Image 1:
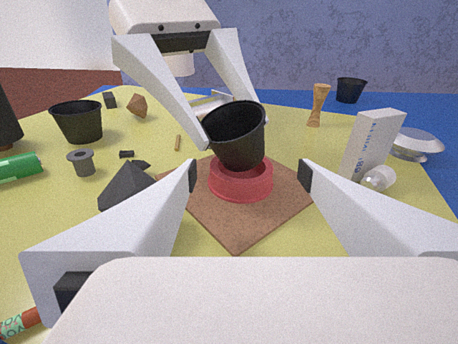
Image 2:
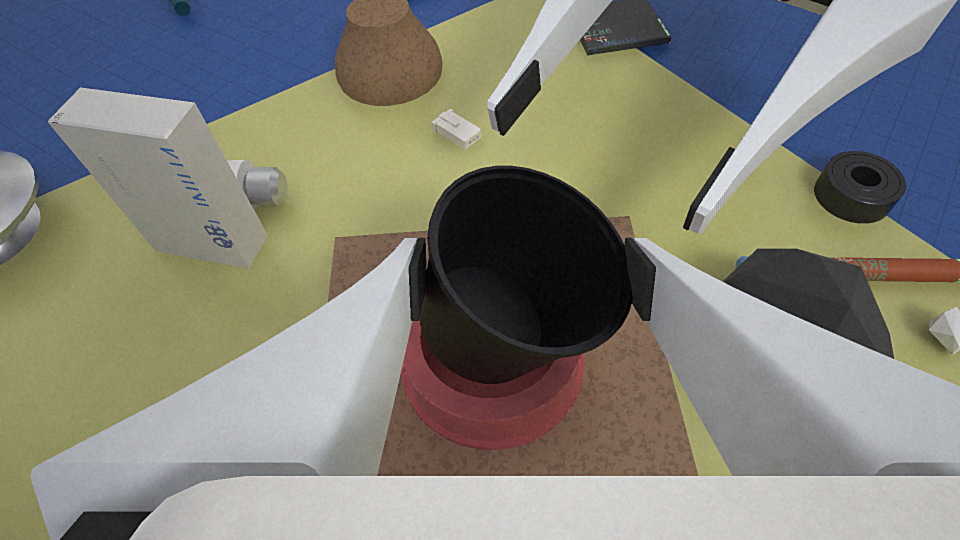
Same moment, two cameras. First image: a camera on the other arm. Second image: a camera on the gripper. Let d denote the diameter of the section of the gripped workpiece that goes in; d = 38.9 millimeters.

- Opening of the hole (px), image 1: (241, 165)
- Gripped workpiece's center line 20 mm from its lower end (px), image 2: (507, 289)
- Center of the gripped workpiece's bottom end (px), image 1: (243, 155)
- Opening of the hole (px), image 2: (489, 332)
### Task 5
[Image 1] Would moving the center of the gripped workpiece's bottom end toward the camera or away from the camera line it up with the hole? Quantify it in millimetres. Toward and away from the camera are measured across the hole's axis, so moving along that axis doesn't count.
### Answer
2.0 mm toward
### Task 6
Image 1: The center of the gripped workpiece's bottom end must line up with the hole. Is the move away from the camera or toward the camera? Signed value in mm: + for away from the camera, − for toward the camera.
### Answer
-2.0
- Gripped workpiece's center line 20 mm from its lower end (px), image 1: (237, 138)
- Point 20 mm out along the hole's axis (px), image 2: (487, 297)
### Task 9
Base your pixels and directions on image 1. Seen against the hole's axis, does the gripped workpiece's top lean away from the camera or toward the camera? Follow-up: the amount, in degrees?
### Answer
14° toward
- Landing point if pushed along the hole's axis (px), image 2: (484, 335)
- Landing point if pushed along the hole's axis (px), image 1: (242, 163)
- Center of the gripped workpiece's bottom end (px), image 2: (482, 321)
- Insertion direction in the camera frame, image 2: [0.05, 0.57, 0.82]
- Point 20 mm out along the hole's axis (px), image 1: (243, 145)
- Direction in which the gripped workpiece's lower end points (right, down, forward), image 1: [0.29, 0.67, 0.68]
